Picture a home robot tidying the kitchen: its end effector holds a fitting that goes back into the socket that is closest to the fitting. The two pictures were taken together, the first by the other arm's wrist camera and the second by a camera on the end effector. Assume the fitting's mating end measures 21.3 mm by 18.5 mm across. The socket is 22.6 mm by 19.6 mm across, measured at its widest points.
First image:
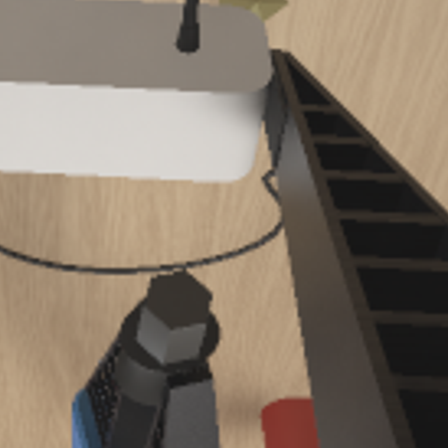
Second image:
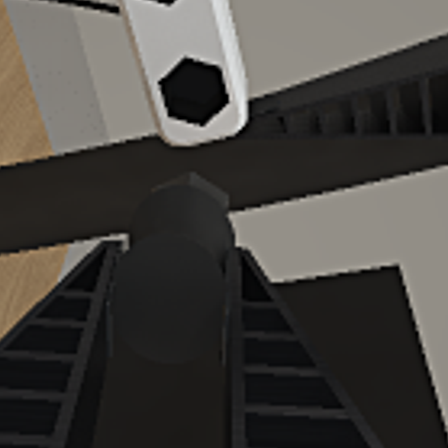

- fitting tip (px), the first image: (178, 299)
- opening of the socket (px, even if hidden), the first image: (176, 140)
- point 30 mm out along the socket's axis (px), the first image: (166, 222)
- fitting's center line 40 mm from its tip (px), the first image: (162, 365)
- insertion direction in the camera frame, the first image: [0.03, -0.74, -0.67]
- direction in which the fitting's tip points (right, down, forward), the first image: [0.07, -0.70, -0.71]
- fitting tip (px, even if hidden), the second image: (189, 209)
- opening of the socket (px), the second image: (194, 92)
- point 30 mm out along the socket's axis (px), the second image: (189, 131)
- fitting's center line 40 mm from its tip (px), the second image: (169, 297)
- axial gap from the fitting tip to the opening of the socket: 64.0 mm
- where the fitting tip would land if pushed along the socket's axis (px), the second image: (199, 111)
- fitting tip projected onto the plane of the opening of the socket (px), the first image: (202, 142)

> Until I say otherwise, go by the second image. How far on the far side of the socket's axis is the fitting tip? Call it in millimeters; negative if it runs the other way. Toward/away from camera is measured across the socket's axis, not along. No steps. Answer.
5.8

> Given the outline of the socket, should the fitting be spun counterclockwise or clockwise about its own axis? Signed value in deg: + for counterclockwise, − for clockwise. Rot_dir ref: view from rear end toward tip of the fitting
17

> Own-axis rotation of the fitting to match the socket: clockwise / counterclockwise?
counterclockwise

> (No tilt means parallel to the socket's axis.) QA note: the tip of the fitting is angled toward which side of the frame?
Right

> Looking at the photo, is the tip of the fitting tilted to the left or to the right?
To the right.

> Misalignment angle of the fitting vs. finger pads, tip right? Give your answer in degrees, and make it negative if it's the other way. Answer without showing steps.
4
